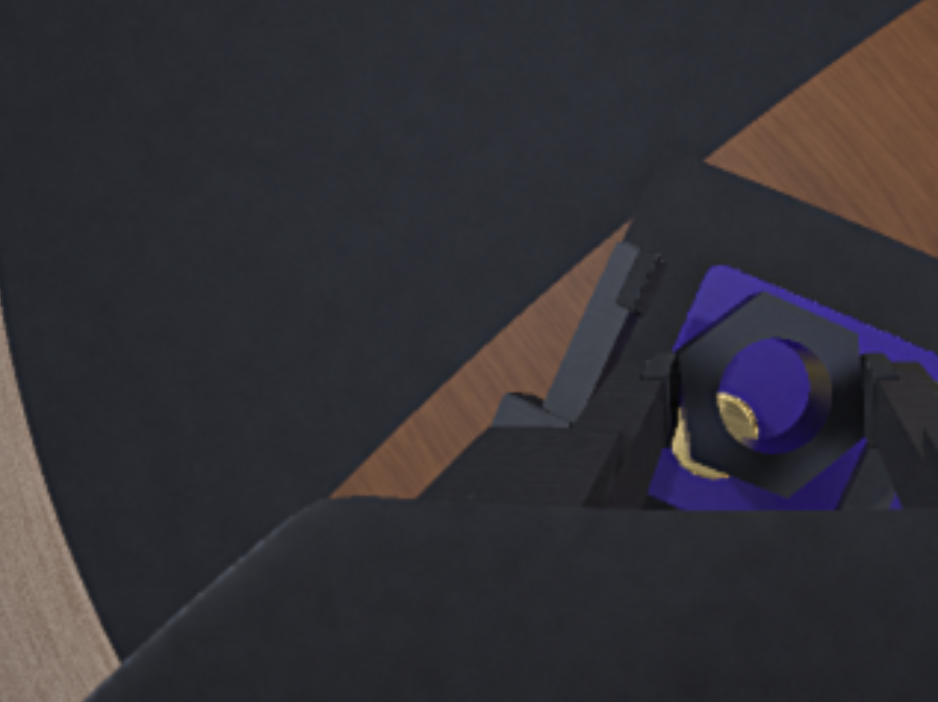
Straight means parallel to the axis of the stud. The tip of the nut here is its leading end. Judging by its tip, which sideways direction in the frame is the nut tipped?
Left

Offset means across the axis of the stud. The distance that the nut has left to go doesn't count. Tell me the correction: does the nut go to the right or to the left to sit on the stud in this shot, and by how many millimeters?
To the left, 12.6 millimeters

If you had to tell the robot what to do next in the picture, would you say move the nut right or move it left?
I'd say move it left.

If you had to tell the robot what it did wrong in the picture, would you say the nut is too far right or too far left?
I'd say it's too far right.

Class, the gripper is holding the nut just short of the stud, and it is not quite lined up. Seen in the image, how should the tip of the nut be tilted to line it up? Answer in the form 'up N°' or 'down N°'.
down 6°

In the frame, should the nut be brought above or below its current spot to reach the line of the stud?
Below

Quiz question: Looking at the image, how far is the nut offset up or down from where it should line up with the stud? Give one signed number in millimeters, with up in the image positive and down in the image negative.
+12.5 mm

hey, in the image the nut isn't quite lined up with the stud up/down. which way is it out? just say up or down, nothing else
up
